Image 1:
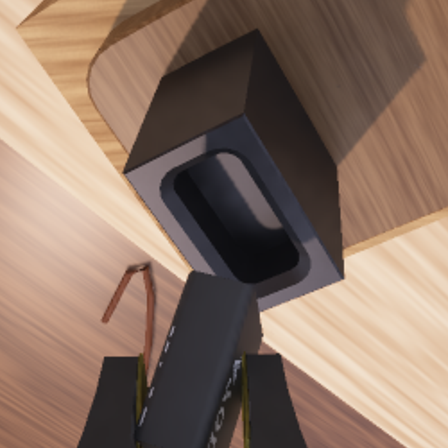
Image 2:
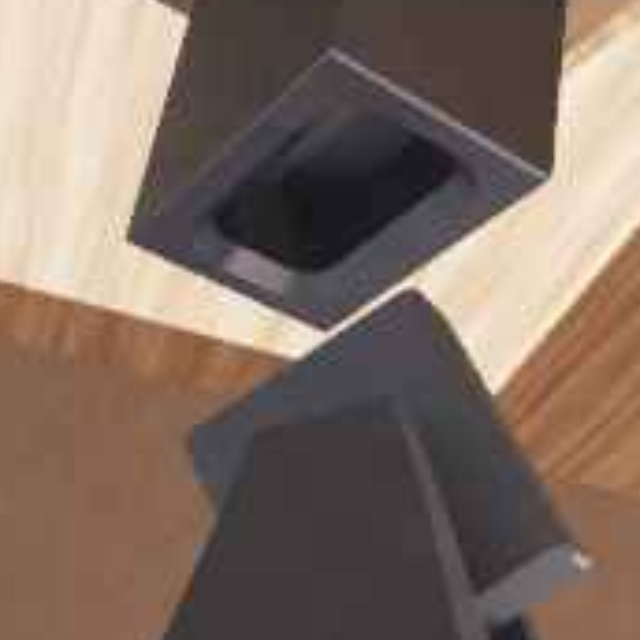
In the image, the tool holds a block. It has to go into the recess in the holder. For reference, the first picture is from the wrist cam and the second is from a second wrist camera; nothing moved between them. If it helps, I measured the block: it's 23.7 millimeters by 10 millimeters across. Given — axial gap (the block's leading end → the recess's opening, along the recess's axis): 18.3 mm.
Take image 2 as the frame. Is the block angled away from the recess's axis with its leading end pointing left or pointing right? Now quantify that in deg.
left, 32°
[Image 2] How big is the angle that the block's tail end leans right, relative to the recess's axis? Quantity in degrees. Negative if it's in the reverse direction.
32
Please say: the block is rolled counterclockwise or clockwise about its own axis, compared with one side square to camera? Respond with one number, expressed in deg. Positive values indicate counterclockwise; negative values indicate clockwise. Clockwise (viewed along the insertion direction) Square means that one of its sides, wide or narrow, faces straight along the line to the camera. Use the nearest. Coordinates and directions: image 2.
14
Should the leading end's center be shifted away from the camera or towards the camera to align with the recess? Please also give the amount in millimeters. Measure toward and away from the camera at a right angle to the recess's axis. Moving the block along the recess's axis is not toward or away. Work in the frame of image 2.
away, 1.2 mm
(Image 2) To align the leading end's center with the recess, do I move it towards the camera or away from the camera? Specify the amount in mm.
away, 1.2 mm
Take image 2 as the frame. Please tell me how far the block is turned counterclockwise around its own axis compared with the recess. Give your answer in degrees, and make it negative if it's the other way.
-31
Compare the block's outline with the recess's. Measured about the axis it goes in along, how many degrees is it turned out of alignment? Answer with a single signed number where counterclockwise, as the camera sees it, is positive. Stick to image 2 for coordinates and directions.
-31 degrees
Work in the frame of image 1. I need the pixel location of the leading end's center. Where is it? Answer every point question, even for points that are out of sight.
[228, 306]
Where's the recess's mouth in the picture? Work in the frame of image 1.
[237, 228]
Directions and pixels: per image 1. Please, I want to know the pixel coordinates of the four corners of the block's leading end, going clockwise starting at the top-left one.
[187, 268], [254, 285], [264, 339], [207, 324]
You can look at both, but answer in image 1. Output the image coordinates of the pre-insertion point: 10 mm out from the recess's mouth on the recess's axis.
[232, 263]
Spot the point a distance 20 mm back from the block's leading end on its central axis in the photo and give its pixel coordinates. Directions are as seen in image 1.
[189, 429]
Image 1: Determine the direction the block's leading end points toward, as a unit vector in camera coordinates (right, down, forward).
[0.27, -0.89, 0.38]
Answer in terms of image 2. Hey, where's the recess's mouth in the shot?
[327, 214]
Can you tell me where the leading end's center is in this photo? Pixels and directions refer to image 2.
[318, 380]
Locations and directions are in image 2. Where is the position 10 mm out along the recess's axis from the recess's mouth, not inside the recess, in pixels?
[310, 303]
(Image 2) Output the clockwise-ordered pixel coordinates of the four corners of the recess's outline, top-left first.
[196, 243], [348, 112], [470, 181], [310, 297]
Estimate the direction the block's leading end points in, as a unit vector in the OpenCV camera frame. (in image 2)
[-0.48, -0.76, 0.44]
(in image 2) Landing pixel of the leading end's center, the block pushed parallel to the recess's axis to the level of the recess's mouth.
[349, 210]
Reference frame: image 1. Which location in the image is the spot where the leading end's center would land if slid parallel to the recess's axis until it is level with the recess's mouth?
[237, 239]
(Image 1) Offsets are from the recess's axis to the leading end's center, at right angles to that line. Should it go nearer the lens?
Yes
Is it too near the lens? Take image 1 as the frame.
No
